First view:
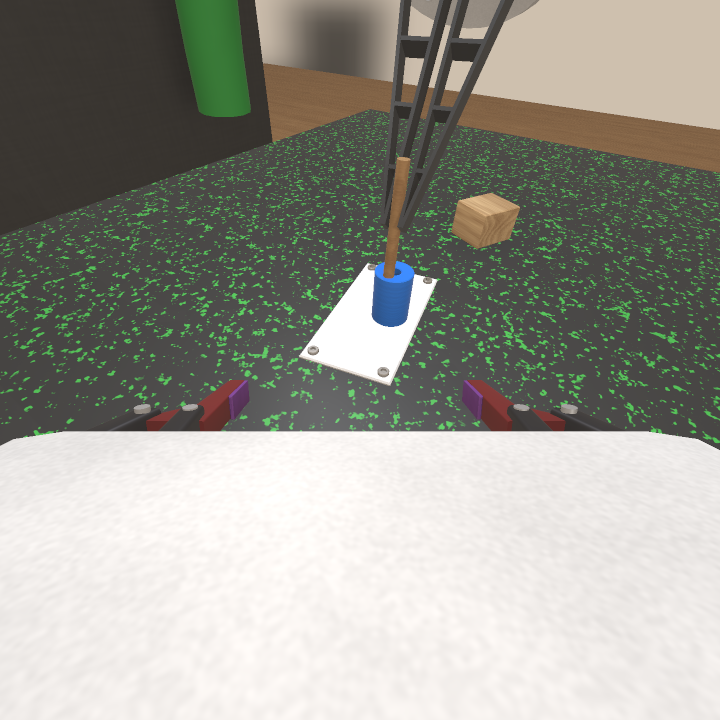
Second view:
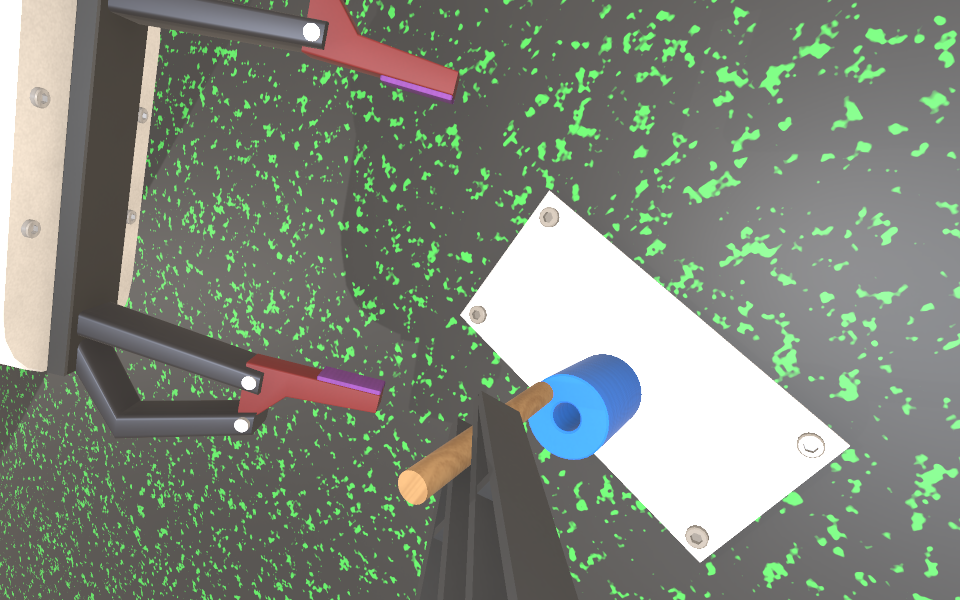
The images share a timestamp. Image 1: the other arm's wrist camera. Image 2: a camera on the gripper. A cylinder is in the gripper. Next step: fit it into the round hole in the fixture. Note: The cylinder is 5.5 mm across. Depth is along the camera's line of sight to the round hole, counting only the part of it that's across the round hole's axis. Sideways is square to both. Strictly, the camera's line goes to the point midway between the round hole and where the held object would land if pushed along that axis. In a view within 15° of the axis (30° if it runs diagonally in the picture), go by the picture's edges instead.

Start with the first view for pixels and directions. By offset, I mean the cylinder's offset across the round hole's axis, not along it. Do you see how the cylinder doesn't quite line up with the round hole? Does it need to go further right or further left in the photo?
It needs to go further right.
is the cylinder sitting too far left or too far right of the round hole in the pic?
too far left
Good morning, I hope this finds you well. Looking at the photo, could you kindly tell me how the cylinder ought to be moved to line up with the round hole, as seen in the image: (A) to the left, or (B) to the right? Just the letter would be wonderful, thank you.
B
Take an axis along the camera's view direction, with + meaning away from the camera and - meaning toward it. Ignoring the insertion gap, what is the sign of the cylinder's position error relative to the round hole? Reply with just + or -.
-
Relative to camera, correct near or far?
Far
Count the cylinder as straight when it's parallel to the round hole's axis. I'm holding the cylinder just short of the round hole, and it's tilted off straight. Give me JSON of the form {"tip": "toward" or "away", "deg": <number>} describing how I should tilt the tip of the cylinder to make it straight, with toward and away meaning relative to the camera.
{"tip": "away", "deg": 3}
